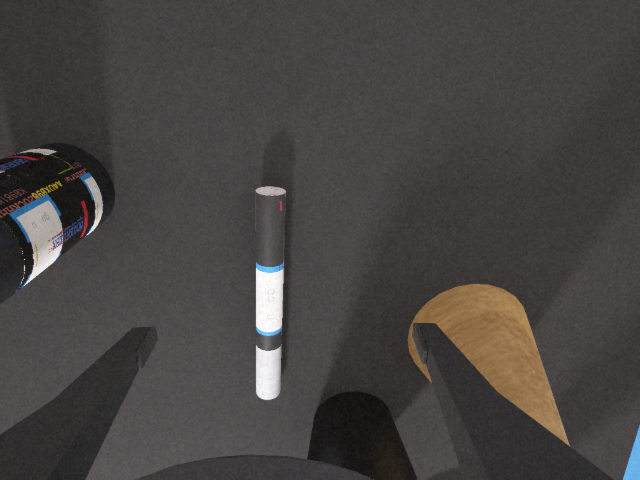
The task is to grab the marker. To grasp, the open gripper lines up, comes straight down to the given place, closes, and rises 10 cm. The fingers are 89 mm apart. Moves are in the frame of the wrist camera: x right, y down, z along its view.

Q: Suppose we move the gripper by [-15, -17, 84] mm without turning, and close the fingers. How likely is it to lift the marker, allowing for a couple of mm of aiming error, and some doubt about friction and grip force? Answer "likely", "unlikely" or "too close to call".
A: unlikely
